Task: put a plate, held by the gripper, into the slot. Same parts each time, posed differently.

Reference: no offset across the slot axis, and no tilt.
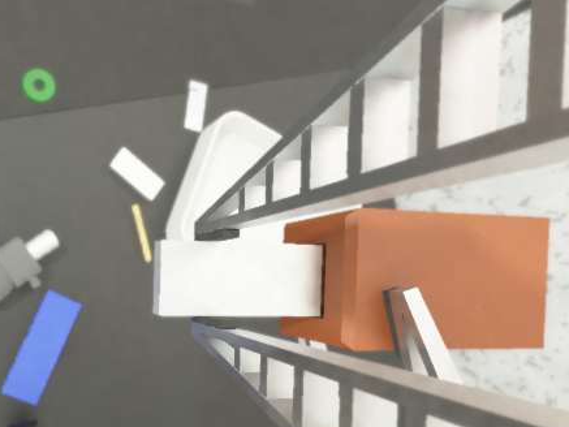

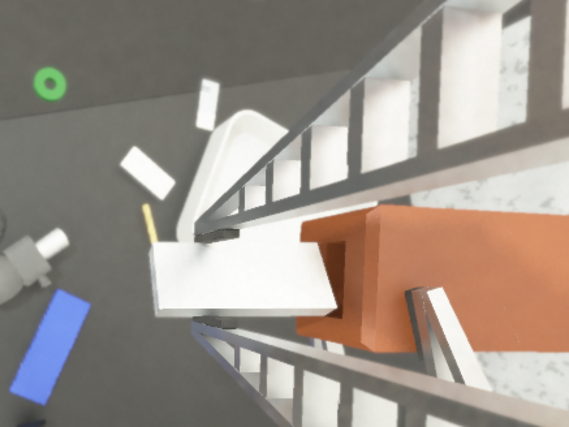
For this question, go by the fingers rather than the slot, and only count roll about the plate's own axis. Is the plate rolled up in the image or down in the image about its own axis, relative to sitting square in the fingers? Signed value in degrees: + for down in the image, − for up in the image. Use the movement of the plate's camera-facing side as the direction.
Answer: -27
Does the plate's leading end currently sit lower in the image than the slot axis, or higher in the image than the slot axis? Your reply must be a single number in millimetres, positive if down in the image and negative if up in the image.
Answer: 0
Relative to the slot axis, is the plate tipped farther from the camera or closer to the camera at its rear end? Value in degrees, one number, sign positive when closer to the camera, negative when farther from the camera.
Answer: -5

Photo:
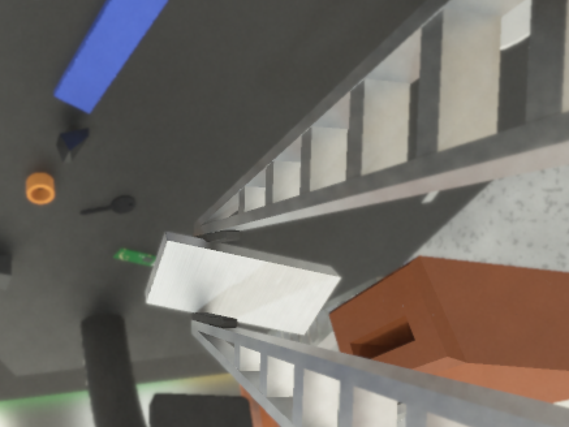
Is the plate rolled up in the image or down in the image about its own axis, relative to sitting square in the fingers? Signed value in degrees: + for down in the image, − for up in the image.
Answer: 31
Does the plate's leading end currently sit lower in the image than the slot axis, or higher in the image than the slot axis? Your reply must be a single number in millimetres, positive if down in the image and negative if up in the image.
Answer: -10
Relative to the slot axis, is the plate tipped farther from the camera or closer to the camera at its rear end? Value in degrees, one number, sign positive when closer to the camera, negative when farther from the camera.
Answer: -3

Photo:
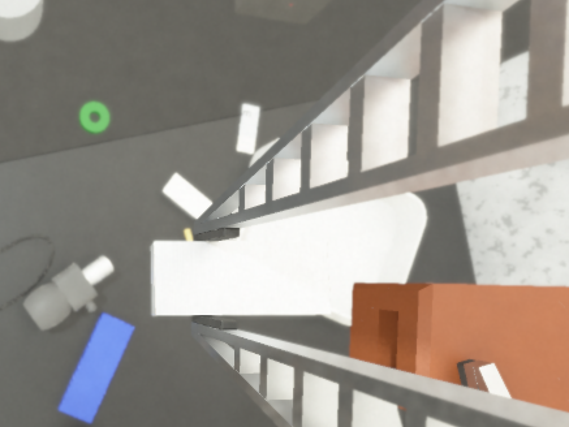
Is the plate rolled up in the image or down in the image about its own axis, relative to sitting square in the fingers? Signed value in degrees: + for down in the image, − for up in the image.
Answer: -6
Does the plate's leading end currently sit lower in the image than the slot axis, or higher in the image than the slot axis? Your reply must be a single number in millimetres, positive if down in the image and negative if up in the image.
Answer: -20
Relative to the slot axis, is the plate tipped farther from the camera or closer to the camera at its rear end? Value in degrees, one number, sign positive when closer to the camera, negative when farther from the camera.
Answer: -3

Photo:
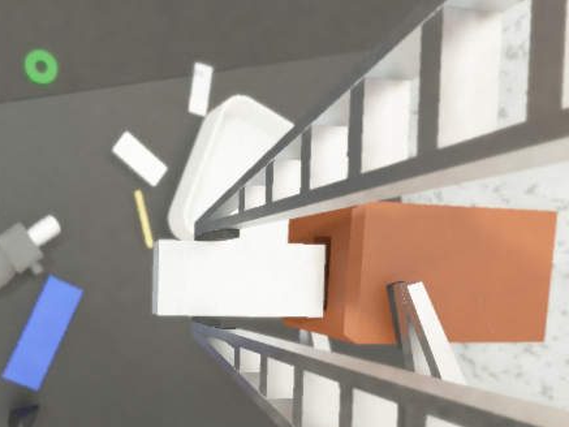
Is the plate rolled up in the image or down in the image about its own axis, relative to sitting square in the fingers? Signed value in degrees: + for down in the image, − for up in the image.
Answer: 0
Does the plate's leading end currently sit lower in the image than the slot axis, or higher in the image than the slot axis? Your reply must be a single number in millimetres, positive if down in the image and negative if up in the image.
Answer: 2
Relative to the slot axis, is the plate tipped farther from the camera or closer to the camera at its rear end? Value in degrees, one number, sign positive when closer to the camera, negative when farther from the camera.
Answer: -3

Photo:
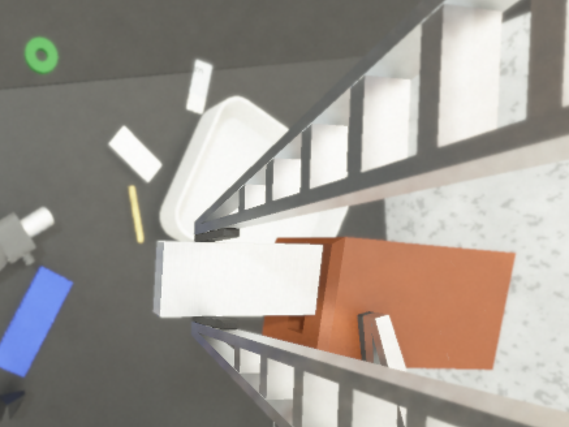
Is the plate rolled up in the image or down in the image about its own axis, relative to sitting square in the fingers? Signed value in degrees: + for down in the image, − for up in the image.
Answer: 7
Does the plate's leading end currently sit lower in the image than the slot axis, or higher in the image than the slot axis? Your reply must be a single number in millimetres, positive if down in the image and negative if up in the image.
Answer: -6
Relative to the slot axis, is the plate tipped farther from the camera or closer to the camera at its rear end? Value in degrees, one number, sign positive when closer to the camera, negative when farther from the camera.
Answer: 0

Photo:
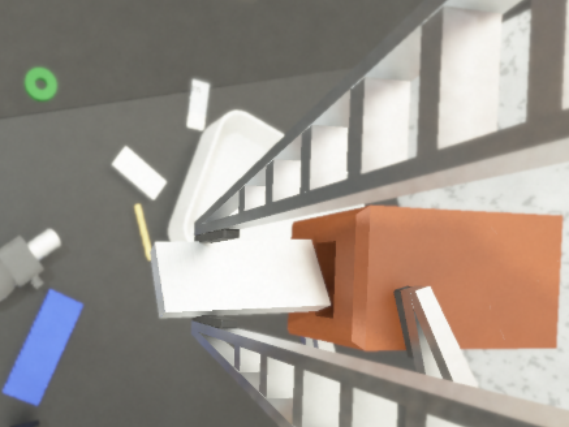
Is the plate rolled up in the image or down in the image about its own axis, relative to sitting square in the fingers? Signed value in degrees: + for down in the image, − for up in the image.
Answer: -22
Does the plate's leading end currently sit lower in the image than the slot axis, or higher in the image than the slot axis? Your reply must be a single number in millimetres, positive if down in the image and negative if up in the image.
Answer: -1
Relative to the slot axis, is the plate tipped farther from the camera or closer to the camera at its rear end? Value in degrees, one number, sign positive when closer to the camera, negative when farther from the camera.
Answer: 0

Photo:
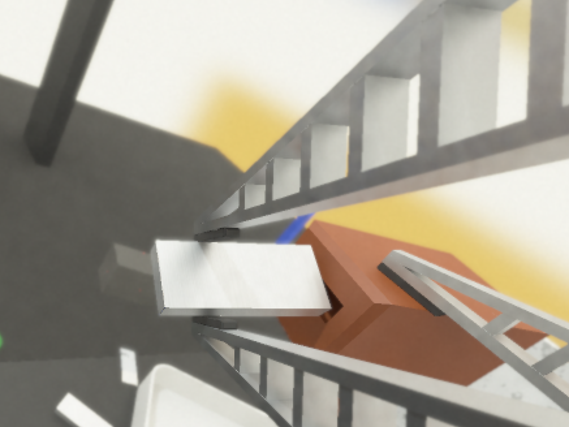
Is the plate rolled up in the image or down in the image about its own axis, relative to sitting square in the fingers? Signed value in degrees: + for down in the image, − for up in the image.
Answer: -27
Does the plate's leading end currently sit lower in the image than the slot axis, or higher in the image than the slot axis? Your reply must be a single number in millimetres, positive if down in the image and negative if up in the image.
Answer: -2
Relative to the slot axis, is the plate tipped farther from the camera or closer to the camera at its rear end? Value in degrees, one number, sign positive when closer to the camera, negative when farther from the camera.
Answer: -6
